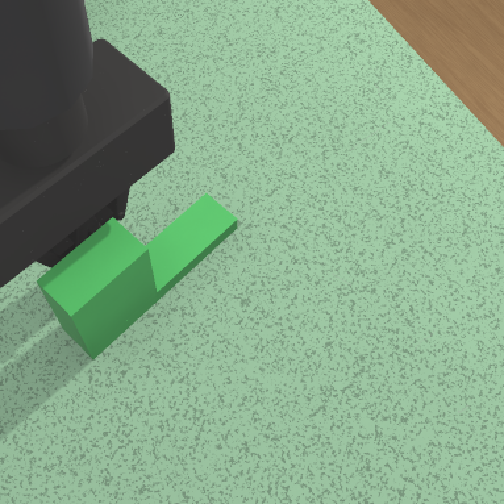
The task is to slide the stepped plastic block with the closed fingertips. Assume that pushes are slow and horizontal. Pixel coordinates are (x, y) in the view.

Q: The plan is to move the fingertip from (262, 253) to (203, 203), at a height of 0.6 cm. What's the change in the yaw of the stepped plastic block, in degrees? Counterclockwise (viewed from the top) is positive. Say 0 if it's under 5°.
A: 23
